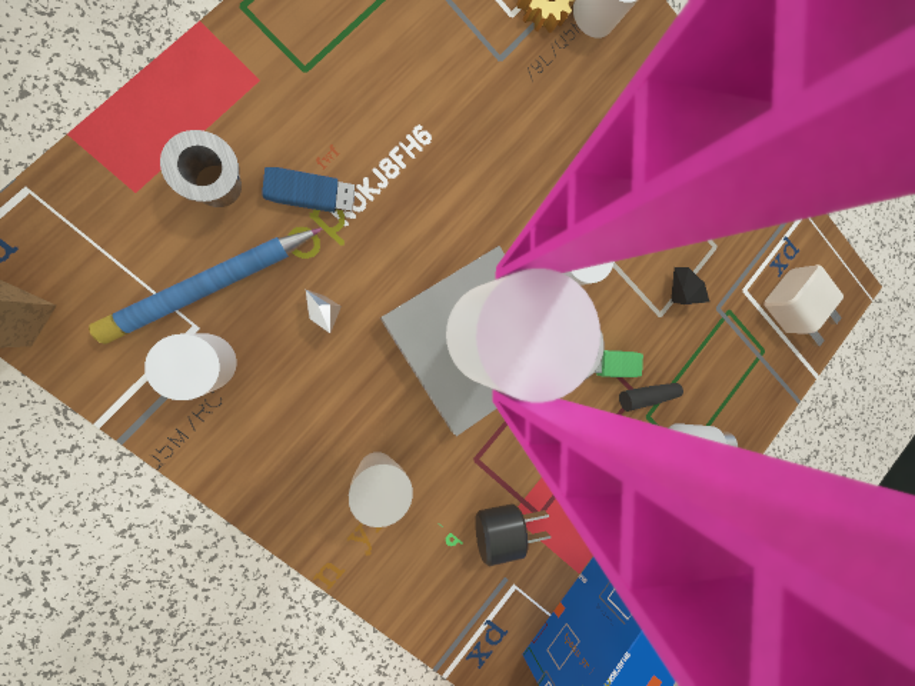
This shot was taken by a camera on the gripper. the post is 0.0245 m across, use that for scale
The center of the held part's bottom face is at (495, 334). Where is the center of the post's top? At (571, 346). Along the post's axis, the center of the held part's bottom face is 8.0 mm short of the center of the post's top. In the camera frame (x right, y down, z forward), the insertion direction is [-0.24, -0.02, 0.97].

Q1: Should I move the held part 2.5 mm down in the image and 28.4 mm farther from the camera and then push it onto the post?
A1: Yes. It's already straight, so go ahead.
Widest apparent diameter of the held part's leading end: 102 px
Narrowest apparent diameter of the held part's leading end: 96 px
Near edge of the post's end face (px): (537, 344)
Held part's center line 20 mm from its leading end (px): (522, 335)
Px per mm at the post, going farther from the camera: 2.8
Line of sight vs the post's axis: 29°
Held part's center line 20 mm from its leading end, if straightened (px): (522, 335)
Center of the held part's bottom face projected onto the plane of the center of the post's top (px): (487, 334)
